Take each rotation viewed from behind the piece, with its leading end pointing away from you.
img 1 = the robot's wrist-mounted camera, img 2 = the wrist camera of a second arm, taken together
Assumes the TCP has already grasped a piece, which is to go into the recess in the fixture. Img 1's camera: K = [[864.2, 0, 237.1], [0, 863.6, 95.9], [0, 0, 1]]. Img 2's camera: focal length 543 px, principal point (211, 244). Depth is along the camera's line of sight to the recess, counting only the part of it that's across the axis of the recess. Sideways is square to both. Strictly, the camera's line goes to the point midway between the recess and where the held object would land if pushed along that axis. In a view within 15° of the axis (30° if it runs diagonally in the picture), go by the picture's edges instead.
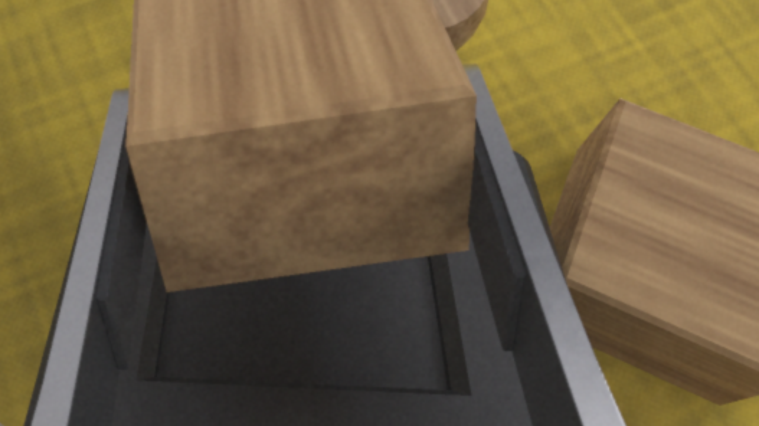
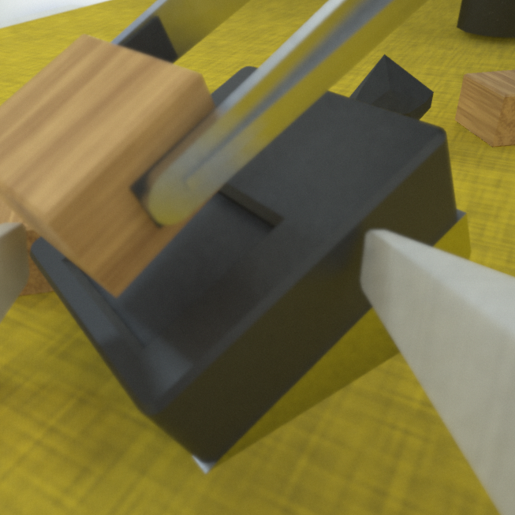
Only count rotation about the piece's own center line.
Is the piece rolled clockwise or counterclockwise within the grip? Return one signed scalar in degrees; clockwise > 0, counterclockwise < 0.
-4
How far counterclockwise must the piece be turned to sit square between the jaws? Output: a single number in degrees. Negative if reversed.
-4
